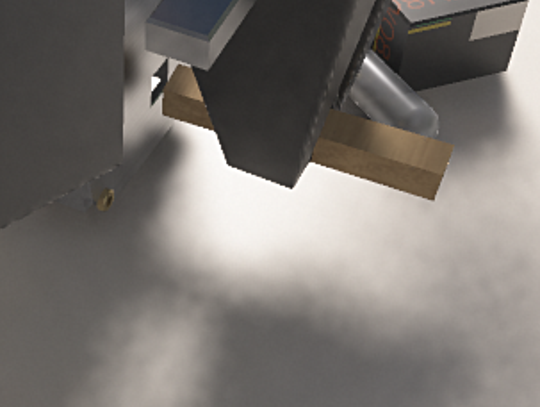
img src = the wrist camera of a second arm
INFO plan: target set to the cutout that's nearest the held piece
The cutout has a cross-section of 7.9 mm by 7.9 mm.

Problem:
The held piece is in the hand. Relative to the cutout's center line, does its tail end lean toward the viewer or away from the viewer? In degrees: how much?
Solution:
away, 5 deg
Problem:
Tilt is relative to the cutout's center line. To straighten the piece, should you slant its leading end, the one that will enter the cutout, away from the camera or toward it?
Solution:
away
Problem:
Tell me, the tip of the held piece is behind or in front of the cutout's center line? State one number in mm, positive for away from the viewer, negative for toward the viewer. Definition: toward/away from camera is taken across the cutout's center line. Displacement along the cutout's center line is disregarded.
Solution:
-4.9
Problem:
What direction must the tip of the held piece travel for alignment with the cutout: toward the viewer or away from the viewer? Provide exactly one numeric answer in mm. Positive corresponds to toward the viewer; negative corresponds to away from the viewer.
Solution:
-4.9
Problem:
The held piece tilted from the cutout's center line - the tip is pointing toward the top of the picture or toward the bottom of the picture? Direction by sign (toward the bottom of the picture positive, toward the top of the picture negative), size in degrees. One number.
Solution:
1
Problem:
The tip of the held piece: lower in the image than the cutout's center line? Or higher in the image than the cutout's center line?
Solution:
lower
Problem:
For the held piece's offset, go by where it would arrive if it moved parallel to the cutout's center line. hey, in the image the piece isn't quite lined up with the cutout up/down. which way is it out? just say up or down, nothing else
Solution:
down
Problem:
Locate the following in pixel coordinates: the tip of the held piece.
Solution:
(169, 89)
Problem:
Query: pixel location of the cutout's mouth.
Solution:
(160, 81)
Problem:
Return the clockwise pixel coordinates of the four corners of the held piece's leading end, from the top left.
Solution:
(178, 63), (176, 89), (161, 115), (163, 89)
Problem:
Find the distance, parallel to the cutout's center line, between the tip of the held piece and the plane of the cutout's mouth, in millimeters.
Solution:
4.1 mm
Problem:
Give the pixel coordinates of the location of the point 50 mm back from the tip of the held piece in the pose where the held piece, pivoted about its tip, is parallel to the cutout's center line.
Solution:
(428, 173)
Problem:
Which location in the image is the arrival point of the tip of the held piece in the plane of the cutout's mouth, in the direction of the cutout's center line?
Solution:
(151, 83)
